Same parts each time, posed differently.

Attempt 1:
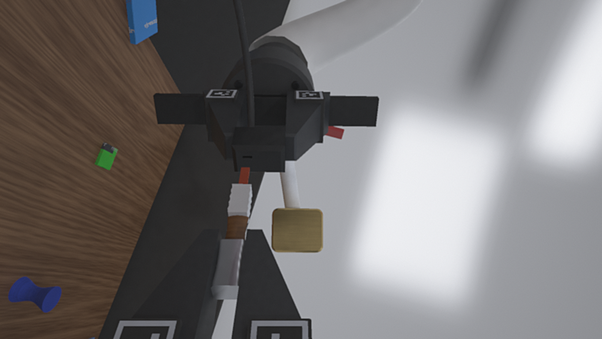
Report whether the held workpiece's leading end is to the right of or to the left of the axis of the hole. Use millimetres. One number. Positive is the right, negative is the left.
0.0
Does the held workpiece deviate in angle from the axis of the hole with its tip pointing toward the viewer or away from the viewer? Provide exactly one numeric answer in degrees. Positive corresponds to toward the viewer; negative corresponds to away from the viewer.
0
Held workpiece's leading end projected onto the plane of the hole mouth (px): (247, 157)

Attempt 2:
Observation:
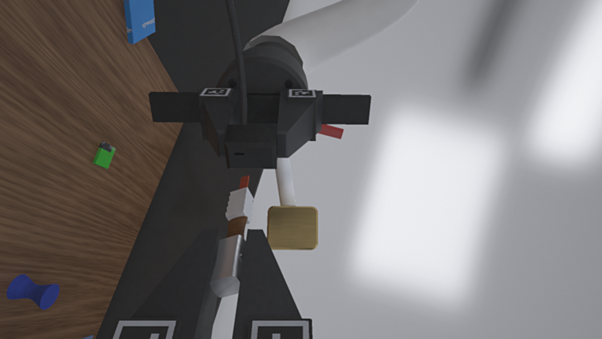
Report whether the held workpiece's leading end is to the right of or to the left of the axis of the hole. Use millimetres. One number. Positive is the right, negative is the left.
4.3
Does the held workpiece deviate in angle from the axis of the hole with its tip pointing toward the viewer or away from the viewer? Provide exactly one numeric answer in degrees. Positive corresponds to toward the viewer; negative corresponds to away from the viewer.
-7
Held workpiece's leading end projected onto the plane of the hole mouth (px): (247, 160)

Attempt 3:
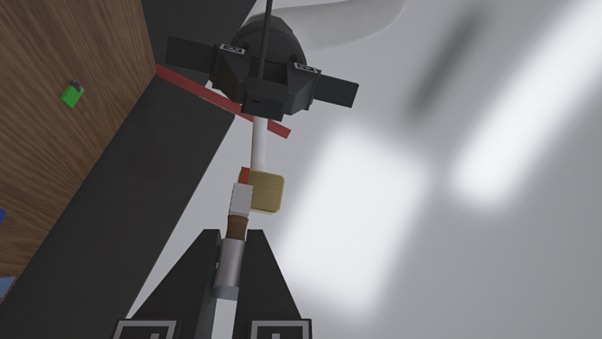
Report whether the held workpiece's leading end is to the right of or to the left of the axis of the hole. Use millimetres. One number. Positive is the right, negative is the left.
-0.1
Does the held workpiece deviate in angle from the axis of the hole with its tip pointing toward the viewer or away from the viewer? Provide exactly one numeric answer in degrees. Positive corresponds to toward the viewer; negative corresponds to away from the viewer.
0
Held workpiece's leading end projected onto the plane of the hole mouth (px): (255, 101)

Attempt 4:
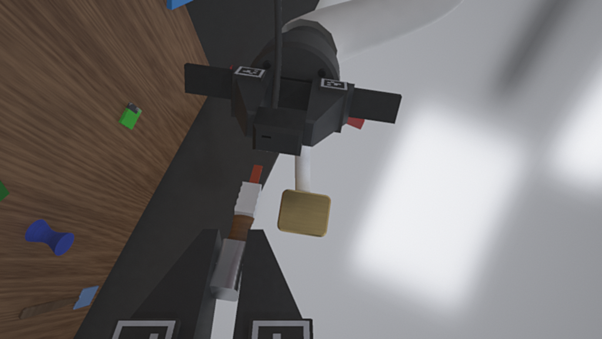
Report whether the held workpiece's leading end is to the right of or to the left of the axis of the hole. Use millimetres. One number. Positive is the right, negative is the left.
0.0
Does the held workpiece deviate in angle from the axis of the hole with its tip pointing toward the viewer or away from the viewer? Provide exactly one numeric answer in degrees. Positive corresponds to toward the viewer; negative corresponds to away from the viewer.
0
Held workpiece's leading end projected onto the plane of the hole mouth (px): (266, 137)

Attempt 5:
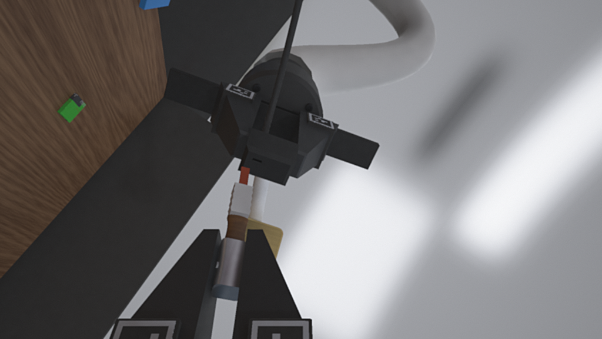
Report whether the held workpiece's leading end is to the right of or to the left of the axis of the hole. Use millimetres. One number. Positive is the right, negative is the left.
-3.9
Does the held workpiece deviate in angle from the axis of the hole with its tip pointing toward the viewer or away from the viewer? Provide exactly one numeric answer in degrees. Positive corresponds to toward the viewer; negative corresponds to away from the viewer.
2
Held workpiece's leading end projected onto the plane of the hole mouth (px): (248, 157)

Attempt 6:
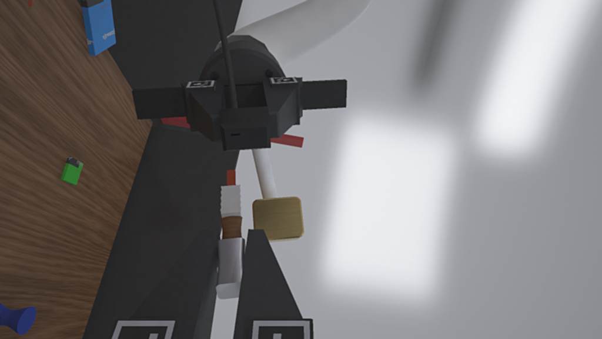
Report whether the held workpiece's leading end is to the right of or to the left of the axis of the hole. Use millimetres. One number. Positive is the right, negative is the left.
-2.1
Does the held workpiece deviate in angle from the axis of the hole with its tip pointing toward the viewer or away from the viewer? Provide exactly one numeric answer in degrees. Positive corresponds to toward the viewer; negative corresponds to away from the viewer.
0
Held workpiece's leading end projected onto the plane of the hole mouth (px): (231, 139)
